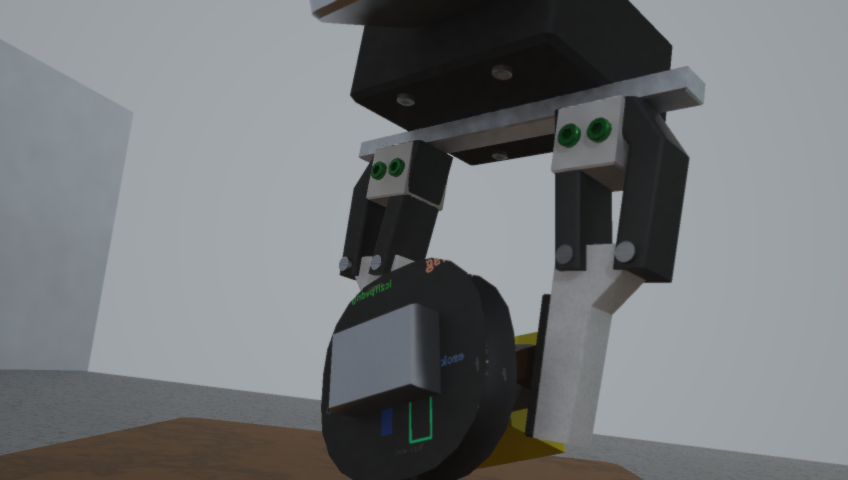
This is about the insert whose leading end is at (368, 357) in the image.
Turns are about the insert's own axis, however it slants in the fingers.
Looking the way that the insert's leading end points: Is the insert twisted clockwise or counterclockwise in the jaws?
Clockwise
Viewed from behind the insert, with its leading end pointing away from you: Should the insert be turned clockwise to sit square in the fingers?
No
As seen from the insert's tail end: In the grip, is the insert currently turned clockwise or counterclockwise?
Clockwise
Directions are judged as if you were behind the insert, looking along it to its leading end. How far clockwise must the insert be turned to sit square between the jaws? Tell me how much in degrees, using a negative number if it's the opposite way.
-18
